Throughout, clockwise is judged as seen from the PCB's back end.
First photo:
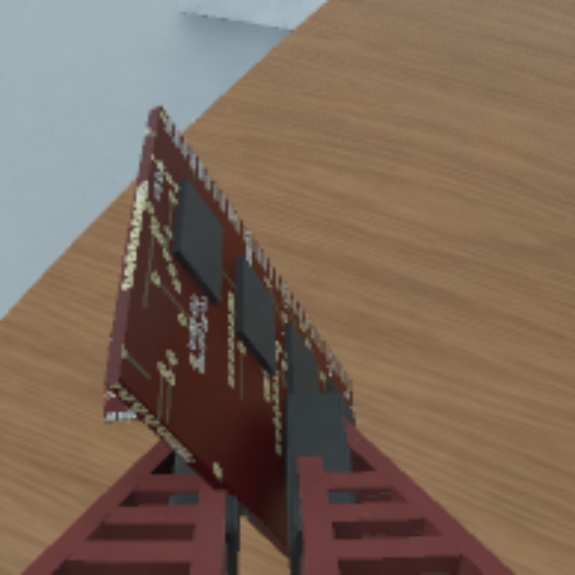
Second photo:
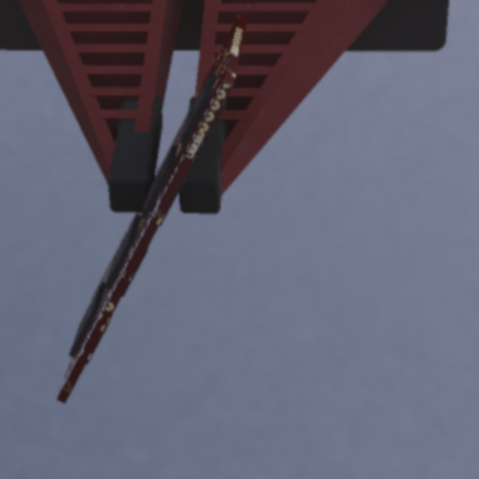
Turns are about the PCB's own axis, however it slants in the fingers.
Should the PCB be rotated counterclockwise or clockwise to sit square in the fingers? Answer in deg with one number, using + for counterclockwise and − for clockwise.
-27
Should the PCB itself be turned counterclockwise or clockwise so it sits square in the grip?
Clockwise
